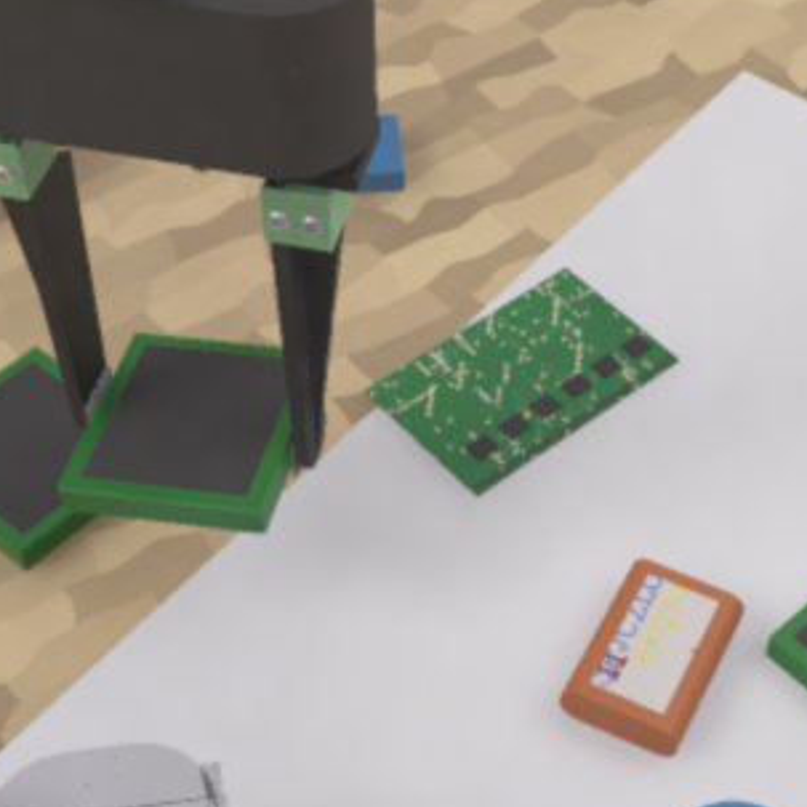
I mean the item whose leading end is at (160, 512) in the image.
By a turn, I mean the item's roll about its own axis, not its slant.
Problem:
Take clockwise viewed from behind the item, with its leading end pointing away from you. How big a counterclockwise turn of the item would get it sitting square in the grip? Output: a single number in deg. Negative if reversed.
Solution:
5.6
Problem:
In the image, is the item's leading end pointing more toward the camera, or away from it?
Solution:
Toward
